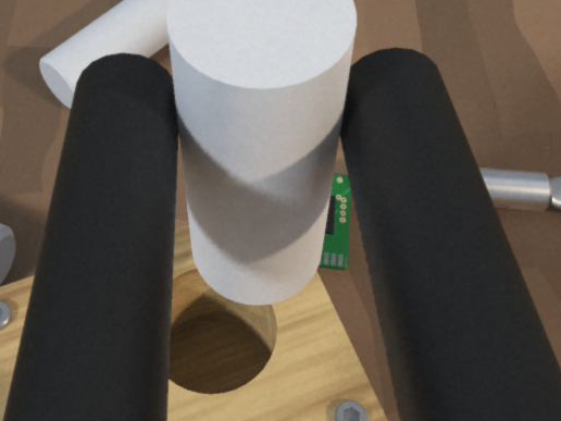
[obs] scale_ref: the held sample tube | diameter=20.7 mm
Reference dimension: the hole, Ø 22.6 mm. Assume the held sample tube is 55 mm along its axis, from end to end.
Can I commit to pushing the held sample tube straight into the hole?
Not yet. Move the held sample tube 8 mm left and 6 mm to the near side. Then slide it straight in.
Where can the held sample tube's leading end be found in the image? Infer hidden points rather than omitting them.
x=256, y=246
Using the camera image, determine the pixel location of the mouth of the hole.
x=211, y=327
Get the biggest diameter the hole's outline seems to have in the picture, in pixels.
131
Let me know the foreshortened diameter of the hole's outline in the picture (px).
127
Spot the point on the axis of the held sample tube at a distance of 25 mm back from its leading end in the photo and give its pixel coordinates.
x=258, y=161
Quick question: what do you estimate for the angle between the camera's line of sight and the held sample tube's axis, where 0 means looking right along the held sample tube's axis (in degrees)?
27
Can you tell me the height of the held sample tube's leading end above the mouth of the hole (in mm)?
18
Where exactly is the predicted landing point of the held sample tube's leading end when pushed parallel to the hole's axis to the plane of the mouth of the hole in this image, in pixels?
x=254, y=292
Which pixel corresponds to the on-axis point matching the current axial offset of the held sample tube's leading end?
x=208, y=282
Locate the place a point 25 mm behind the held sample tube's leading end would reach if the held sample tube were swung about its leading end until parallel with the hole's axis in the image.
x=260, y=161
